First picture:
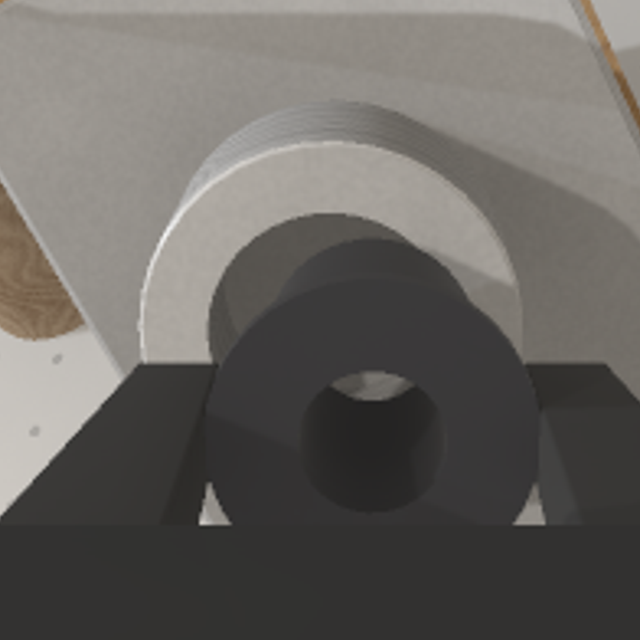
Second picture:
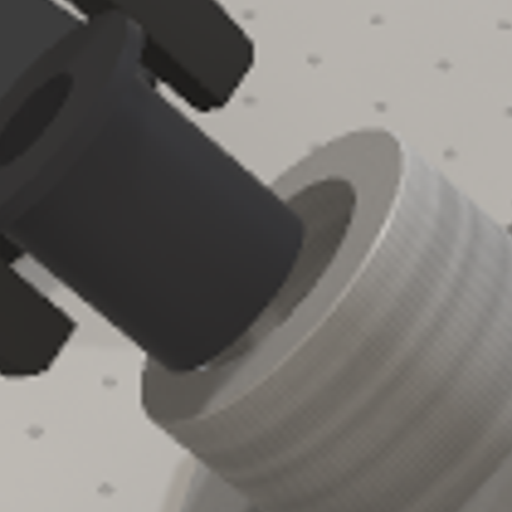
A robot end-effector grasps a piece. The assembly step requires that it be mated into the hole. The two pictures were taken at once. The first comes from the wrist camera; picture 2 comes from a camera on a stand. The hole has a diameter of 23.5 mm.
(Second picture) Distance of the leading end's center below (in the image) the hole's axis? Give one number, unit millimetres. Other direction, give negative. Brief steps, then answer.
Leading end at [232, 292], hole at [268, 273]
Gap along the axis ≈ 2.1 mm
Pushed straight in, it lands at [247, 305]
Its miss has a component of 37.8 px toward the bottom of the picture
Scale that way ≈ 10.4 px/mm
Offset = 37.8 / 10.4 = 3.6 mm
So: +3.6
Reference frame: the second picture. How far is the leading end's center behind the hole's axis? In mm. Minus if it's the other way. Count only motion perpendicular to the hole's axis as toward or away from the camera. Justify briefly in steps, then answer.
The second picture: leading end at [232, 292], hole at [268, 273]
The first picture: leading end at [372, 341], hole at [331, 335]
Let g be the gap along the axis, d the offset away from the second picture's camera, and s the offset downward in the second picture
s ≈ 3.6 mm
In the second picture it looks 1.4 mm out along the axis: 0.94 g + 0.35 d = 1.4
In the first picture it looks 0.2 mm out along the axis: 0.3 g + 0.92 d + 0.26 s = 0.2
Solving: g = 2.0 mm, d = -1.5 mm
So: -1.5
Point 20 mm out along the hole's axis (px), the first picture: [325, 407]
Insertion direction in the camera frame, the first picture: [0.00, -0.35, 0.94]
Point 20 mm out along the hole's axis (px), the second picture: [118, 144]
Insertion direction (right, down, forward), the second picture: [0.74, 0.60, 0.32]
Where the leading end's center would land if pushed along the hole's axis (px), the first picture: [372, 334]
